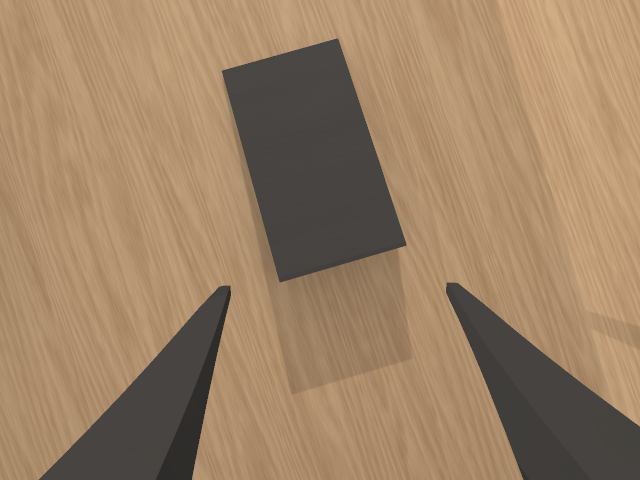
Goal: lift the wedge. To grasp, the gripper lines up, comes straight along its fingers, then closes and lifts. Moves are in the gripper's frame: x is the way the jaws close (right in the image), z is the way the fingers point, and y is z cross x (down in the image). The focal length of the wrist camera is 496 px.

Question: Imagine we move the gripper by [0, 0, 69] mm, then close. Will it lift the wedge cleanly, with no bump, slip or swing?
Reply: Yes

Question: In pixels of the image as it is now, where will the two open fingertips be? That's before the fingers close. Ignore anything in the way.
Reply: [251, 211] and [406, 210]
